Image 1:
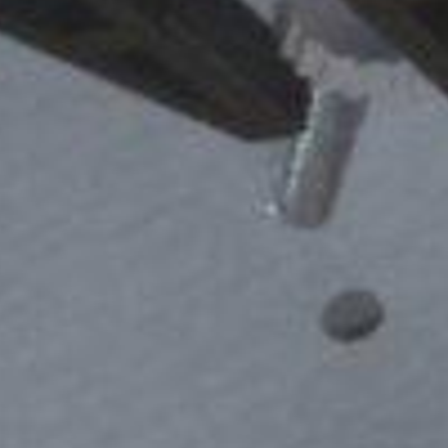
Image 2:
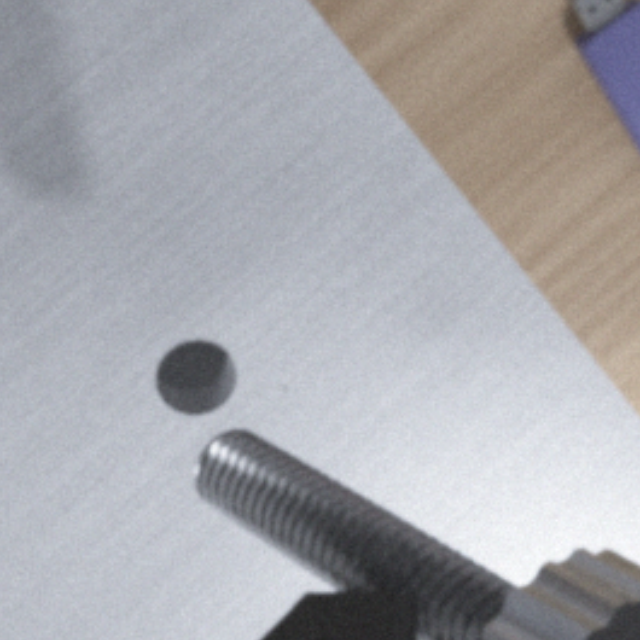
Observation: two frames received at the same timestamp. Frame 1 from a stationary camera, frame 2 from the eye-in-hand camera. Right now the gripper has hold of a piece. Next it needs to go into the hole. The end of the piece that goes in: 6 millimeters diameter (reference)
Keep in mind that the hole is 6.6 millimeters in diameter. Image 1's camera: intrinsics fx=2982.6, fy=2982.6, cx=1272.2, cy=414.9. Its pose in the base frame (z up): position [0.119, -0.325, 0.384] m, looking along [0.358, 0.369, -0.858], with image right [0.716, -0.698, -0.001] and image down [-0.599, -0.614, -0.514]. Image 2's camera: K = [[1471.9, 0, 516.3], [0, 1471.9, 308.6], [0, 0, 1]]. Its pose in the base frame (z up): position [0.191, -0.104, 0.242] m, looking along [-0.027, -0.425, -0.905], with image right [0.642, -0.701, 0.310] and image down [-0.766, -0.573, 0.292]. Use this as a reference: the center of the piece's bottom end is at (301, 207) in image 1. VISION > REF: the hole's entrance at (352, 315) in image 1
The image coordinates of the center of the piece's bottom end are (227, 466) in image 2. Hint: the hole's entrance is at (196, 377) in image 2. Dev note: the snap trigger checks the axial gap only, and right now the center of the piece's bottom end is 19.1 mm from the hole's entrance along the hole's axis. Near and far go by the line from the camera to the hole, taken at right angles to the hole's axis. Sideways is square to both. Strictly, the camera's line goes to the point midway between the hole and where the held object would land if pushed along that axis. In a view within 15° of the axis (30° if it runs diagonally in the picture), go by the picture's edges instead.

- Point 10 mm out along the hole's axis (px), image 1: (326, 260)
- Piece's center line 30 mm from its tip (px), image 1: (350, 47)
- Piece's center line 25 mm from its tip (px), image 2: (458, 609)
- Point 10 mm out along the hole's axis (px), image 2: (211, 422)
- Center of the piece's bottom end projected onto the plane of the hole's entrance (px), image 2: (196, 375)
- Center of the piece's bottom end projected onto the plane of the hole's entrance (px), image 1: (353, 313)

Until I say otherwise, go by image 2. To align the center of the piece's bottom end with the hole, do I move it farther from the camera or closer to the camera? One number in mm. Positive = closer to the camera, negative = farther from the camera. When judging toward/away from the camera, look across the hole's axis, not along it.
0

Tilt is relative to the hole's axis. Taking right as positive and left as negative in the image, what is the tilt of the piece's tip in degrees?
-23°

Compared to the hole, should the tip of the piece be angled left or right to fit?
Right.

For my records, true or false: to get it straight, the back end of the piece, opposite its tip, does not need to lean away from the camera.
True

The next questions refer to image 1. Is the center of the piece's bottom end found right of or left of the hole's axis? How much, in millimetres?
0 mm
